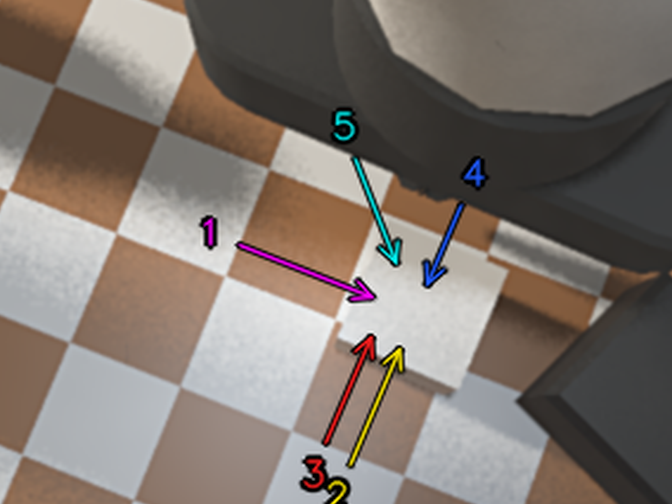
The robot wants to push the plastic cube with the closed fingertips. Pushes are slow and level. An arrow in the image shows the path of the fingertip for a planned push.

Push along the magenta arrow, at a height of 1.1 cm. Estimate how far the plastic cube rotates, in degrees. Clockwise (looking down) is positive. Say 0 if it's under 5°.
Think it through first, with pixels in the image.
The push goes from [239, 245] to [372, 297].
In the image, it goes mostly right.
The center of mass is at [417, 310]. Projected to the push's height, it's at [414, 313].
The push's line passes through the center of mass.
Pushing right, through the center of mass, slides it with almost no turn.
Answer: 0
